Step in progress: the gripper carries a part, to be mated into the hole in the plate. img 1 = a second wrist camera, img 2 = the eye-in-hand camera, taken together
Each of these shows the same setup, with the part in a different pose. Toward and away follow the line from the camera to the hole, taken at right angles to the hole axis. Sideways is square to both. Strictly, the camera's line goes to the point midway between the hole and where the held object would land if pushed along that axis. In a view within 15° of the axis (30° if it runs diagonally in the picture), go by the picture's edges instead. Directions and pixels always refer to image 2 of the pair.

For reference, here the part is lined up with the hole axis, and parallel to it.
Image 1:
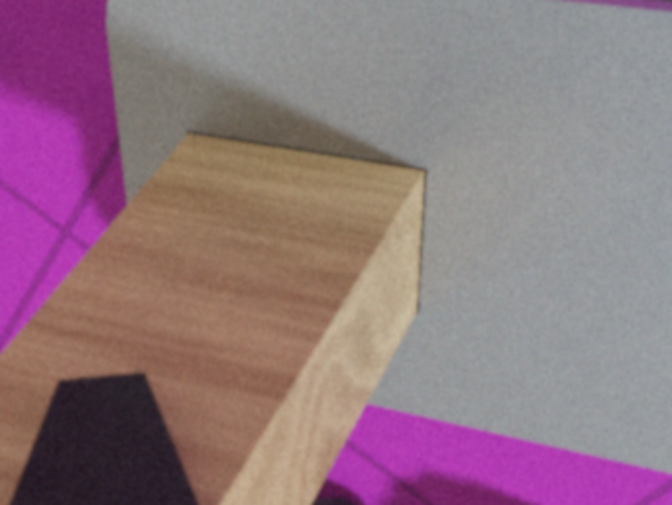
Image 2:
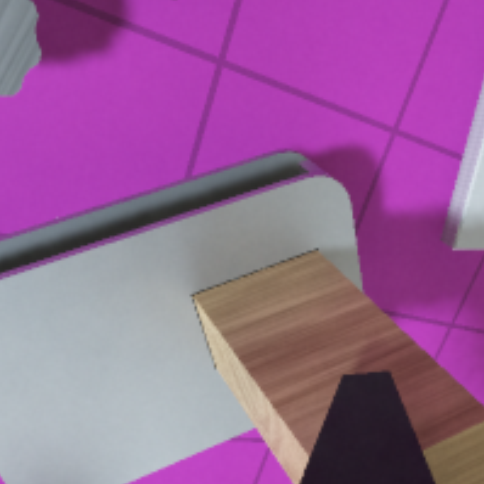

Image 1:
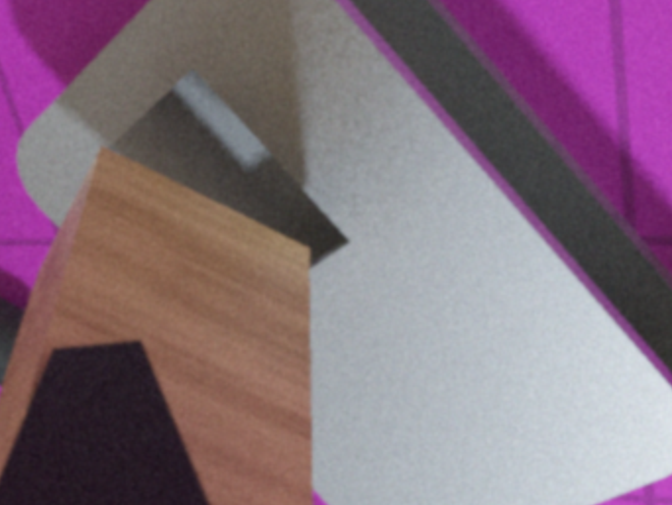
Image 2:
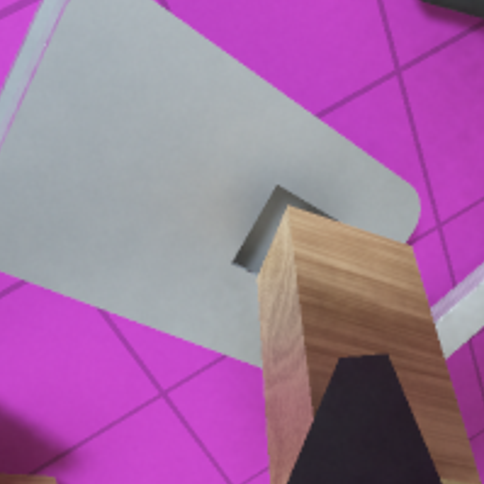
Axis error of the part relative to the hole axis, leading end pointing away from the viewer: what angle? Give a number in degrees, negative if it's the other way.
+5.8
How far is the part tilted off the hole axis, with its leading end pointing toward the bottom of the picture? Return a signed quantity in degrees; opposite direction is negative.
-21.7
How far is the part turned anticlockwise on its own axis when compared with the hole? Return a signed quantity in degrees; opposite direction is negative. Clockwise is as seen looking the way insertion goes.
+16.1
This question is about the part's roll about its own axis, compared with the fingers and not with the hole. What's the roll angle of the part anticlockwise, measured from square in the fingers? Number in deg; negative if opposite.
-30.6
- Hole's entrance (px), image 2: (304,251)

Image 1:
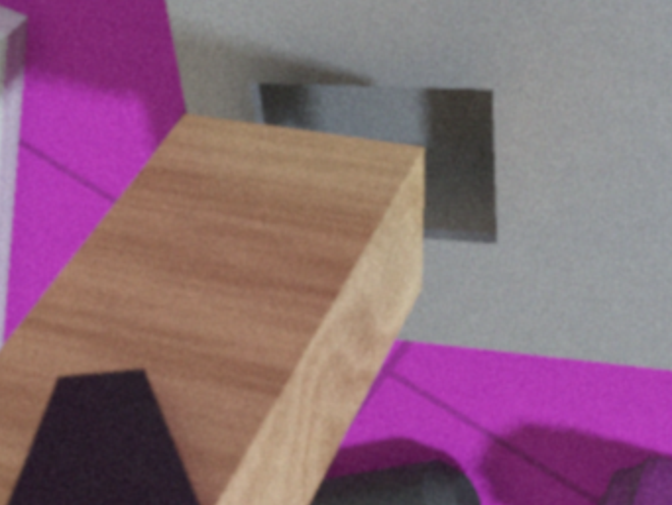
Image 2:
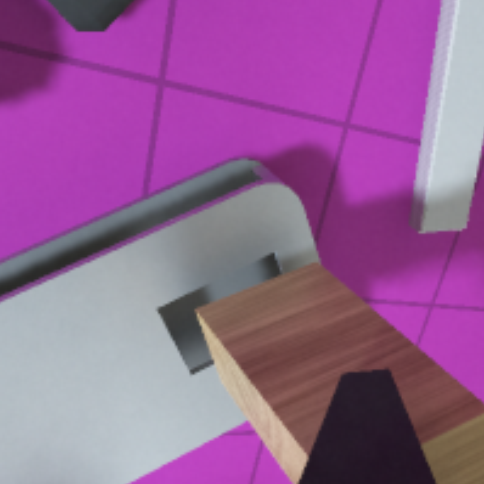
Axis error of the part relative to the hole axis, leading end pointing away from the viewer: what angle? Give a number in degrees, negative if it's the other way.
+3.0
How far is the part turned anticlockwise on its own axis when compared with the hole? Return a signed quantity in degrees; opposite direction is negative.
-5.5
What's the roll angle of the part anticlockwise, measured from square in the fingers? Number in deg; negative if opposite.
+1.0
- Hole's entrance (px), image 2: (232,315)

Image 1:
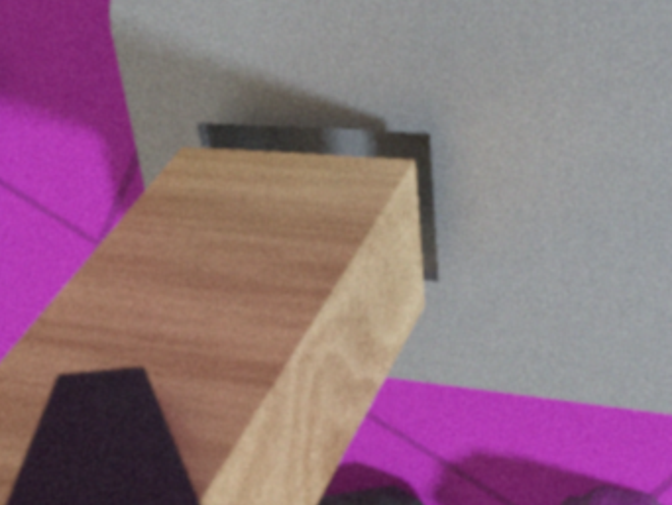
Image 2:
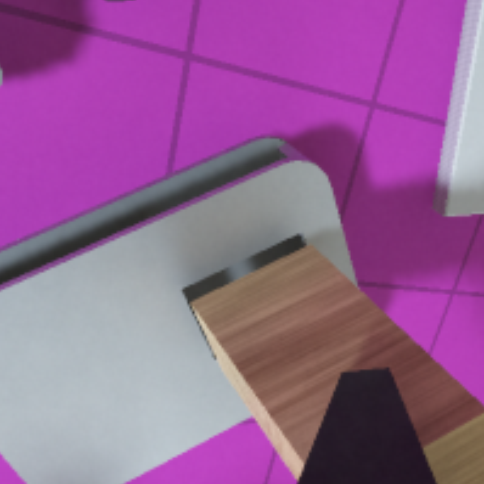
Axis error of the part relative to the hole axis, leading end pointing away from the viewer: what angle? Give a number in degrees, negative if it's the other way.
0.0
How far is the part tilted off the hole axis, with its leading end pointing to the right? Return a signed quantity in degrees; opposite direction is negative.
-0.1
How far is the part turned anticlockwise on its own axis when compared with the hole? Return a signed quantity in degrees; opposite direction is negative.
0.0
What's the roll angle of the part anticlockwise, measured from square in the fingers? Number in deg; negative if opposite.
+6.3
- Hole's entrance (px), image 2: (257,297)

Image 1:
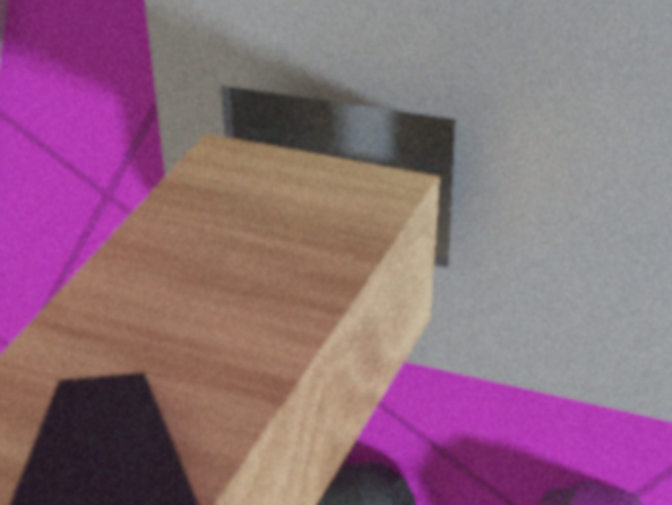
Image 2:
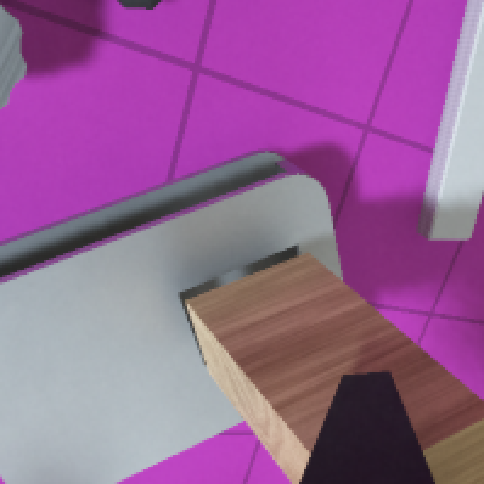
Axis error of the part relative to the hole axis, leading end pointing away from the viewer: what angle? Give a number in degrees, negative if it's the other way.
0.0
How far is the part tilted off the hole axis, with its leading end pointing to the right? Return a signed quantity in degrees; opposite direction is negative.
0.0
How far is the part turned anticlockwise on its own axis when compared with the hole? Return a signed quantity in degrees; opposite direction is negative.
-1.3
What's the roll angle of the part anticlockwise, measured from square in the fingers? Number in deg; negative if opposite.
0.0
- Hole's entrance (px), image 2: (250,305)

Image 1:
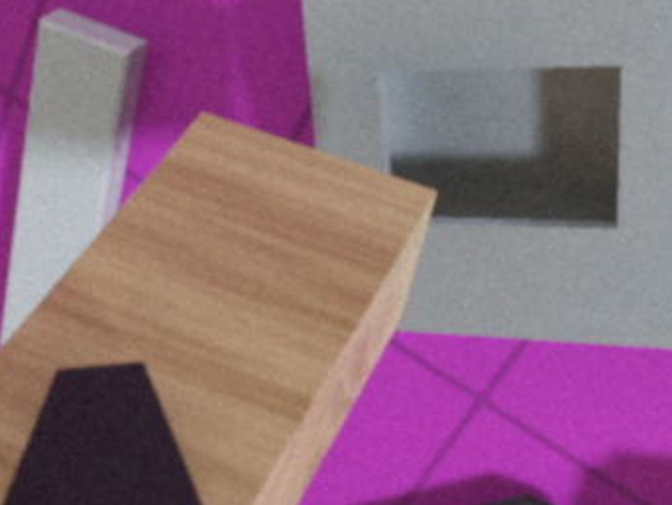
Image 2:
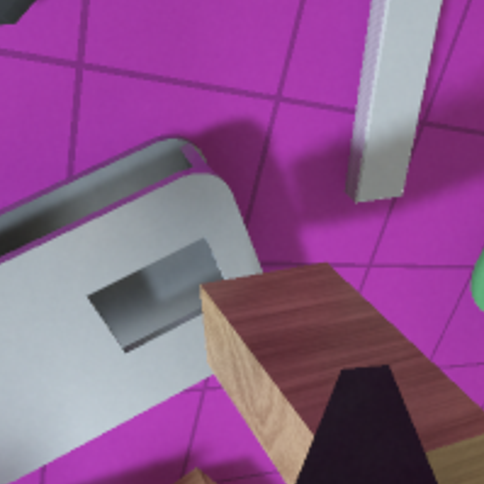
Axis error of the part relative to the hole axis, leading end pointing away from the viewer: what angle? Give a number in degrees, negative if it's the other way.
+9.5
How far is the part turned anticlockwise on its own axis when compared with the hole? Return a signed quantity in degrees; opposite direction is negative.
-19.7
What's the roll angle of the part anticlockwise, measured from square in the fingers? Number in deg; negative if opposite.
-10.8
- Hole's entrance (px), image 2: (164,296)
